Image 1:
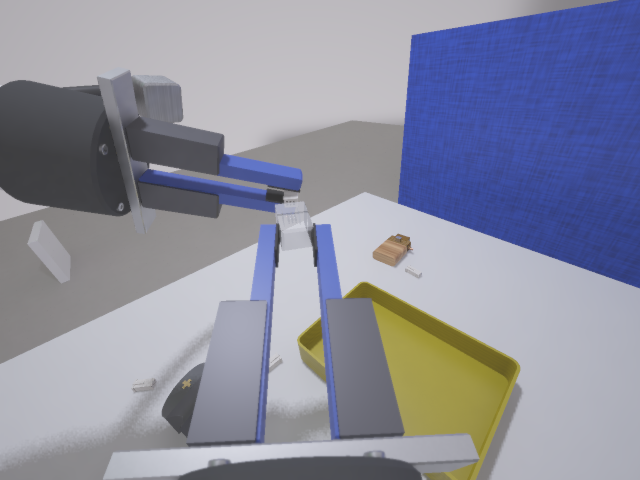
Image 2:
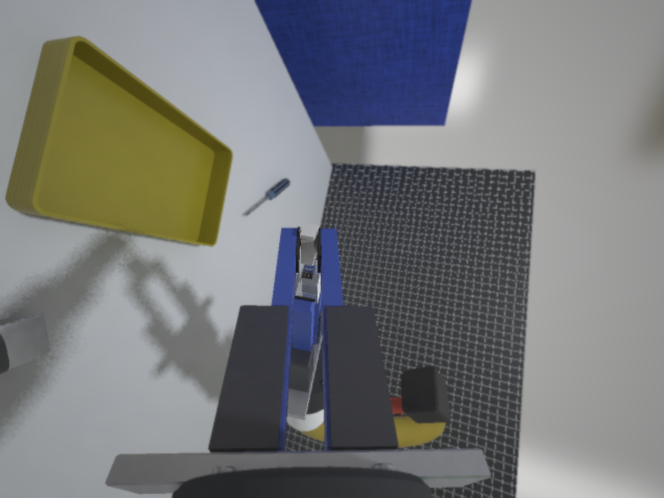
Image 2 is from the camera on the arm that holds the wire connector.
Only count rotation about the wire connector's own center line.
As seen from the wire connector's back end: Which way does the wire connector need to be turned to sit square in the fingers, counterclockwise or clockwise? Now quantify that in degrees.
14.5° counterclockwise
